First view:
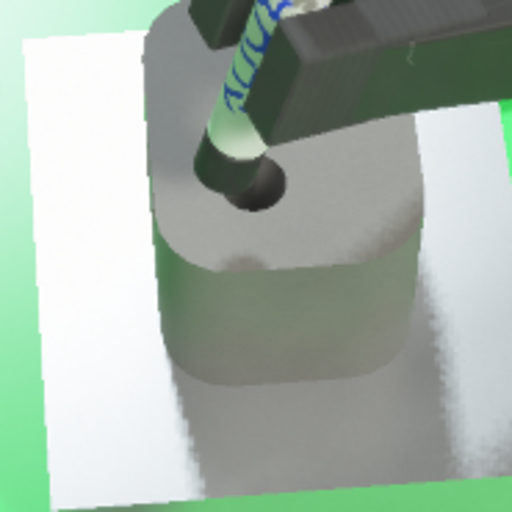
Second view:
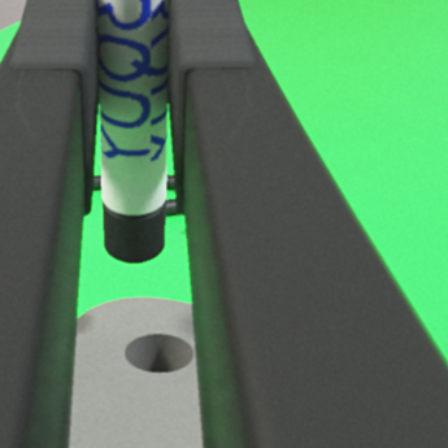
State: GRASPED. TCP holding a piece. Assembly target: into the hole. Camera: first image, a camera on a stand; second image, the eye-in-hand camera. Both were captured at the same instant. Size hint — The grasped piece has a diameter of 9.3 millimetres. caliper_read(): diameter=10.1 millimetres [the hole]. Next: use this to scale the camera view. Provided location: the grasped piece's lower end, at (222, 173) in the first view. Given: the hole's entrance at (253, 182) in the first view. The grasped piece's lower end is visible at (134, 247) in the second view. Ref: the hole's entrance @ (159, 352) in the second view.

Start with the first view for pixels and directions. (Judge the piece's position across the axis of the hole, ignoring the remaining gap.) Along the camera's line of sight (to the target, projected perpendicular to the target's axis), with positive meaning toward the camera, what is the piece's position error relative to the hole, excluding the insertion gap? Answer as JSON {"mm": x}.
{"mm": 6.3}

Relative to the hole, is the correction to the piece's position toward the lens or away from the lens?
Away from the lens

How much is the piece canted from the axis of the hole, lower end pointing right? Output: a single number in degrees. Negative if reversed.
-14

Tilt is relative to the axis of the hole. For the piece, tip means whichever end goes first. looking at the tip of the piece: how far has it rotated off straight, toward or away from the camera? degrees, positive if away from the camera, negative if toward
-7°

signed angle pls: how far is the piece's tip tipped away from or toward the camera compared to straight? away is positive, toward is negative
-7°
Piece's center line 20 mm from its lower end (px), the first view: (256, 89)
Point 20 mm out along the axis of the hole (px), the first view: (254, 112)
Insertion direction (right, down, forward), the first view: [0.03, 0.50, 0.87]
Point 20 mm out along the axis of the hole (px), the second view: (160, 224)
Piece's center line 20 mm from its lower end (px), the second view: (133, 135)
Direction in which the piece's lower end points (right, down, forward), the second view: [0.00, 0.89, 0.46]
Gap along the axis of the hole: 13.2 mm
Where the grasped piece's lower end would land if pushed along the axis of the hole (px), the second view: (134, 327)
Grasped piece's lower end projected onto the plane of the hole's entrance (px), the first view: (222, 218)
